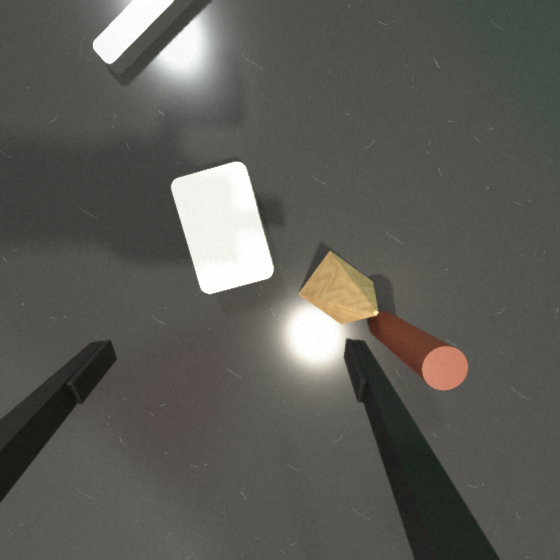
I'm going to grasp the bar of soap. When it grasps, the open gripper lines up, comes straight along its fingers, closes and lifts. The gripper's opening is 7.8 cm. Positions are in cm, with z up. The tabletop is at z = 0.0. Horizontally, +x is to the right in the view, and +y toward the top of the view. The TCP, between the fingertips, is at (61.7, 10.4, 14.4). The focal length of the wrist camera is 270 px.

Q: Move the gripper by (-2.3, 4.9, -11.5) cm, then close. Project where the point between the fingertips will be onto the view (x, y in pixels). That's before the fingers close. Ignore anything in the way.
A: (225, 230)

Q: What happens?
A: The fingers miss it, and close on air.

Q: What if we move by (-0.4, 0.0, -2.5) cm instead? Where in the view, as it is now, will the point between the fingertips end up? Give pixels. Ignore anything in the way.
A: (231, 328)

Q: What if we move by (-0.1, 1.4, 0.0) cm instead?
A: (226, 307)

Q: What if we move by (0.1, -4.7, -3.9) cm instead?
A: (247, 411)

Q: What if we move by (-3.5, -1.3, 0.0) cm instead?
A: (129, 386)
